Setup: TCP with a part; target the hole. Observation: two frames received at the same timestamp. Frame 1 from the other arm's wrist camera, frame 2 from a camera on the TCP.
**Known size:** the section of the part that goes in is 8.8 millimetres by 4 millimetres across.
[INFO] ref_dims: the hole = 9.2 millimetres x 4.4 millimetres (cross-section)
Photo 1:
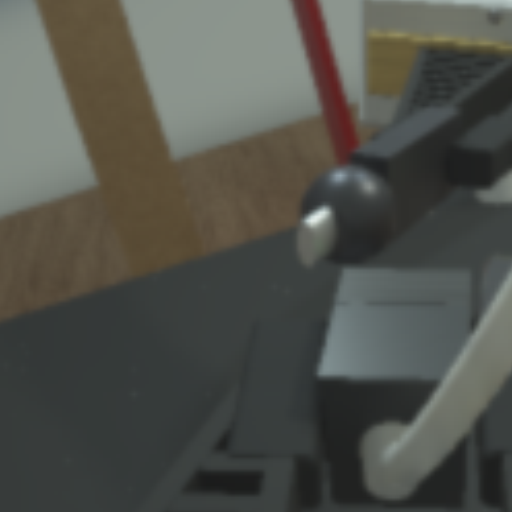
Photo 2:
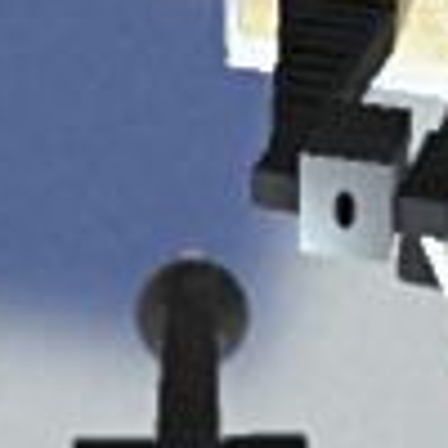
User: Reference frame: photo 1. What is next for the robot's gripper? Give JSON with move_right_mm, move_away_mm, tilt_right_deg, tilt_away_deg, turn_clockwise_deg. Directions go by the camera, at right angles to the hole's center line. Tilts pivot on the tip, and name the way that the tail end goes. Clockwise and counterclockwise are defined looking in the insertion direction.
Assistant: {"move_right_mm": 18.7, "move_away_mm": -8.3, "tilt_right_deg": -21, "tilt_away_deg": -5, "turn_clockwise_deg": 0}
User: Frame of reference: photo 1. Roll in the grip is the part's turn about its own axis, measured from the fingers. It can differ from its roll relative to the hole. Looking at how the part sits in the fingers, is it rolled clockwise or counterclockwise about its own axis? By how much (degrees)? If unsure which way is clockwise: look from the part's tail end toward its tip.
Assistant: 0°
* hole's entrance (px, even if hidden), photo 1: (409, 334)
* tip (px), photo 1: (306, 244)
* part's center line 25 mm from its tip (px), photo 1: (369, 200)
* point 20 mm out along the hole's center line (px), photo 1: (418, 259)
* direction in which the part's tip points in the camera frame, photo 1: [-0.40, 0.28, -0.87]
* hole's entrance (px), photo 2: (344, 210)
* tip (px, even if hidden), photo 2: (192, 270)
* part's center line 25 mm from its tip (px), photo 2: (192, 345)
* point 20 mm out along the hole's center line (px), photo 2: (320, 270)
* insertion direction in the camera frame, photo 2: [0.30, -0.58, 0.76]
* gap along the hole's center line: 3.0 cm
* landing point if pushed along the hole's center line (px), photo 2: (243, 179)
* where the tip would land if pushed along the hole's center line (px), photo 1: (274, 350)
